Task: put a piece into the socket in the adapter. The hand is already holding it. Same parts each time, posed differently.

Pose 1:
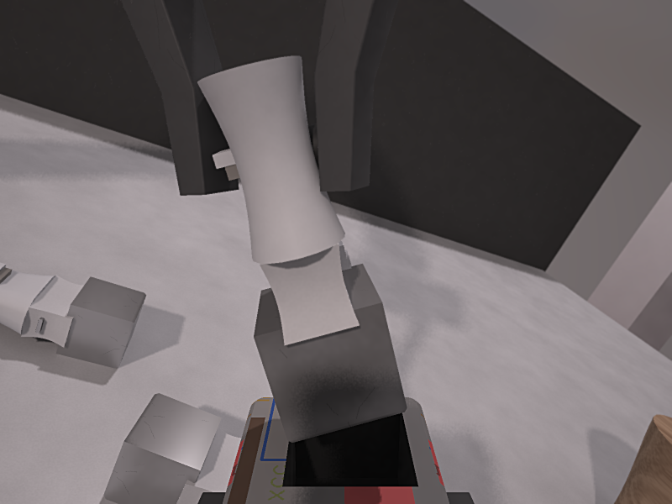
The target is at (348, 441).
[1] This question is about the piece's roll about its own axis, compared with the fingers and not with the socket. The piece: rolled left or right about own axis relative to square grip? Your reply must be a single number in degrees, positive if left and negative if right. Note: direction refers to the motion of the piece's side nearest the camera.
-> -23
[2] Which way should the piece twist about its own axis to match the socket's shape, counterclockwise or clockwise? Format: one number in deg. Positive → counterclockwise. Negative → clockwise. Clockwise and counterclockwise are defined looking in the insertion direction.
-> -5
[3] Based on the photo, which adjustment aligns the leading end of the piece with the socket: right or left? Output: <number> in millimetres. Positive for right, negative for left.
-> 1.8
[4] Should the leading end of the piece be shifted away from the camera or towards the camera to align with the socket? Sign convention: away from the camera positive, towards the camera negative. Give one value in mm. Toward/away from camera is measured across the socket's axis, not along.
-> -2.2
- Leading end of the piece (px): (342, 394)
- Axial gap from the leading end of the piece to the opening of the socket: 13.1 mm

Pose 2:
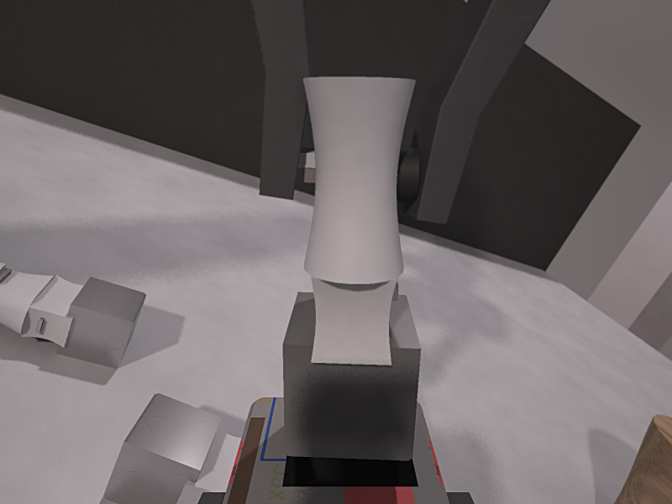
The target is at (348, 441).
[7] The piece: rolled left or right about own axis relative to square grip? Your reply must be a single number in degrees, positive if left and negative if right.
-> 8
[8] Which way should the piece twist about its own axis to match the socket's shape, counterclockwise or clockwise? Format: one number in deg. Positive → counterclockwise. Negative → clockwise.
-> 2
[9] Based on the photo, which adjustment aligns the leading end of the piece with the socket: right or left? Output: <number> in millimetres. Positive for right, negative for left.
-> 0.0
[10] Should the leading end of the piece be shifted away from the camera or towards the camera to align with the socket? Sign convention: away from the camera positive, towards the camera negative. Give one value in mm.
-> 2.9
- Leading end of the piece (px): (348, 420)
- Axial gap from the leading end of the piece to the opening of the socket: 8.8 mm

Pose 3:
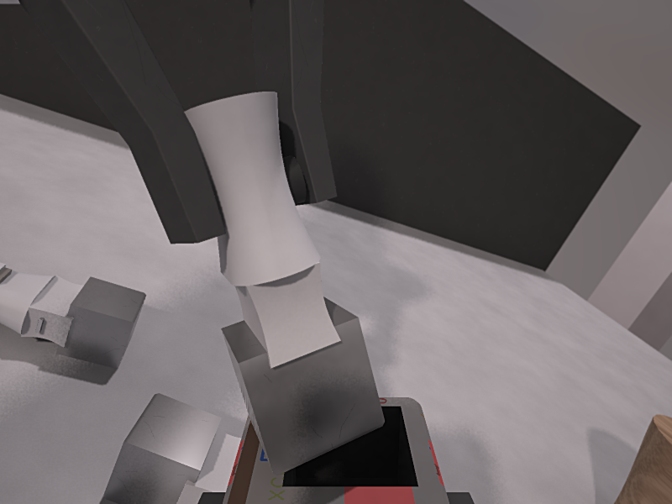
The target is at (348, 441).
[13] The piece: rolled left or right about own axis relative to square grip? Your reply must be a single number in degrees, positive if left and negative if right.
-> 19
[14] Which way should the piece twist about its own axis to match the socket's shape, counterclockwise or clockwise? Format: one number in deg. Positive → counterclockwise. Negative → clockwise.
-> -22
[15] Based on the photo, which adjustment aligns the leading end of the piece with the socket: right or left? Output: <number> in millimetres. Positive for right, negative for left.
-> 9.5
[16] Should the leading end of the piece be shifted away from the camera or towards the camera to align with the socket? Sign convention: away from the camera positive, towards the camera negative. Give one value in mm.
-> -0.2
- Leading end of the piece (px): (313, 424)
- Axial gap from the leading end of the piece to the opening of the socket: 5.4 mm

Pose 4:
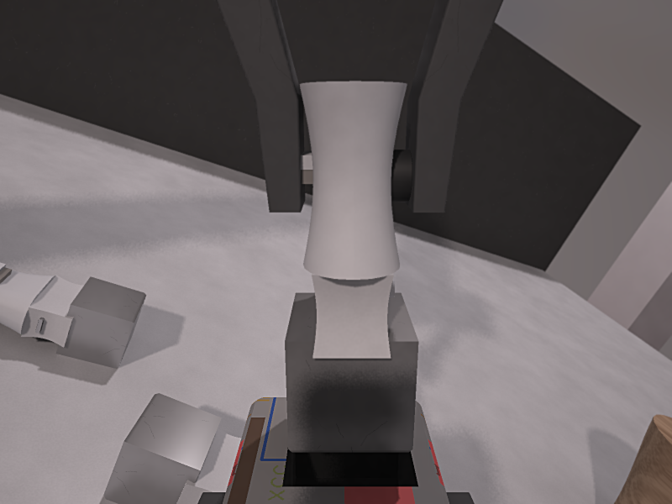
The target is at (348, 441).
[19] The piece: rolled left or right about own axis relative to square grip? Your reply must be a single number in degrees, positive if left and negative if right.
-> 0
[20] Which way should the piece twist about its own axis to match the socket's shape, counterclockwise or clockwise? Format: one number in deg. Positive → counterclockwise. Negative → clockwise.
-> 0
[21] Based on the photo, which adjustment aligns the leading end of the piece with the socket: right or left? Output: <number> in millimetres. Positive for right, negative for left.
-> 0.0
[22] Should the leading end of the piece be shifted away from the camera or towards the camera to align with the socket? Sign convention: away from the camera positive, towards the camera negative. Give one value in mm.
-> 0.0
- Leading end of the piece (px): (348, 416)
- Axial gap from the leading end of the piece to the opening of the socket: 8.0 mm

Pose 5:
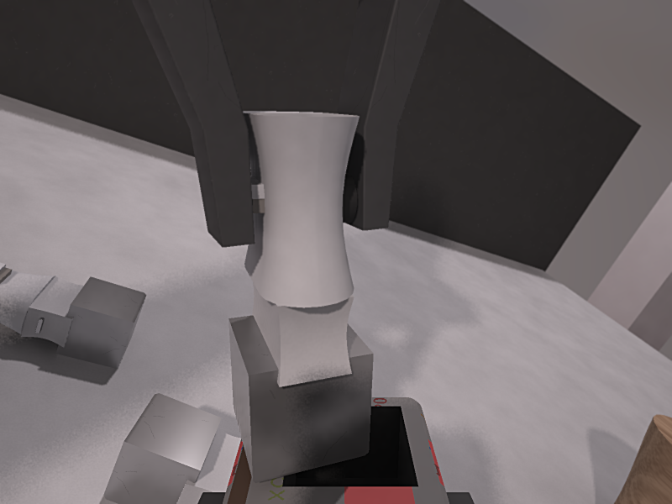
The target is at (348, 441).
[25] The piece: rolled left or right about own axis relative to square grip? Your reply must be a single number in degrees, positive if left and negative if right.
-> 5
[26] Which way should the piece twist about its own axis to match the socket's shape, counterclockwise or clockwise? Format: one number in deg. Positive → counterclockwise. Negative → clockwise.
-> -20
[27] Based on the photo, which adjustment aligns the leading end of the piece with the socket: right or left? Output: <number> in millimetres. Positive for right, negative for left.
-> 14.2
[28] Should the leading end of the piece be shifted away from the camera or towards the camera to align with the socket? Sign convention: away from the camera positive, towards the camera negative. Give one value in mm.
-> -0.9
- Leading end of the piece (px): (296, 432)
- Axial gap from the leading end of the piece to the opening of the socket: 2.4 mm

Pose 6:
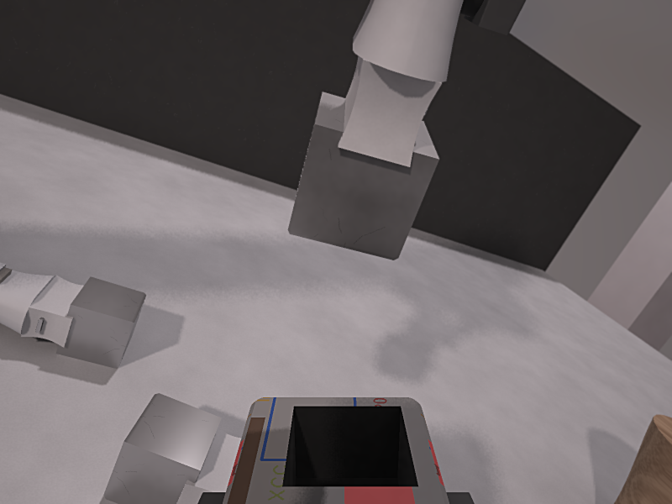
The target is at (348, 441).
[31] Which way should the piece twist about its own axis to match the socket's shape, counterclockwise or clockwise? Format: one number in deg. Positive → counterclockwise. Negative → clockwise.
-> 0
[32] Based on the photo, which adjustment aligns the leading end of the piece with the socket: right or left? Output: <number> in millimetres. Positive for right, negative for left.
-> 1.9
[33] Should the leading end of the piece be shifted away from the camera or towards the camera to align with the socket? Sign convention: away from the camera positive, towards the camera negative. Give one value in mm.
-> -22.6
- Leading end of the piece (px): (343, 221)
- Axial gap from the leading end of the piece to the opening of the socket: 56.5 mm

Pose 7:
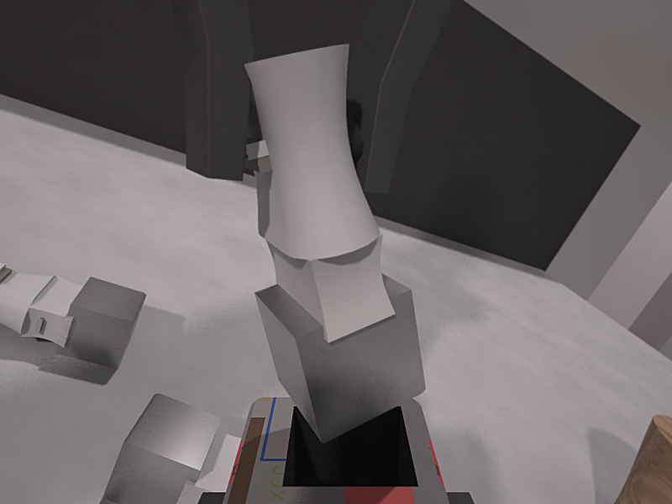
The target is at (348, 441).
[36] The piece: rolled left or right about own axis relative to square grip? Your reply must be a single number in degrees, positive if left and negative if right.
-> 5
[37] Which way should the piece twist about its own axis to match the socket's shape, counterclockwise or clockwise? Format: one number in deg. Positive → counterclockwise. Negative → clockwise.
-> -26
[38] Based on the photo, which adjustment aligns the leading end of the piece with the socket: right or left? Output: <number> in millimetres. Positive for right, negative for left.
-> 0.1
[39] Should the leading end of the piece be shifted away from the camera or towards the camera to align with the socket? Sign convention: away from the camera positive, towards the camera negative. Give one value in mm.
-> -2.6
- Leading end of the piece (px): (348, 388)
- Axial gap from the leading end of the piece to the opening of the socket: 14.8 mm

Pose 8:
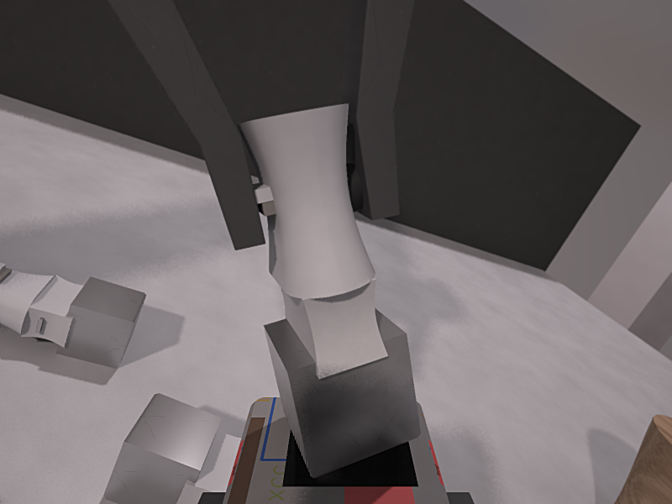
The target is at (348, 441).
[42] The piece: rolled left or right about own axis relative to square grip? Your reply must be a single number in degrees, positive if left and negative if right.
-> -6
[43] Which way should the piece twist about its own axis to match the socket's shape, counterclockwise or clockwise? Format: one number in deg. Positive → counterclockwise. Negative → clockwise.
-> -19
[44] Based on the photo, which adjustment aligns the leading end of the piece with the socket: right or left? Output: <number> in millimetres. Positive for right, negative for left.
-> 0.2
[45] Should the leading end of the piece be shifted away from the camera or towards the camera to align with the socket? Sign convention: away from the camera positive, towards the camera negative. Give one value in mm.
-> -2.2
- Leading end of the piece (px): (348, 426)
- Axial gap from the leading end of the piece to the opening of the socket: 3.2 mm
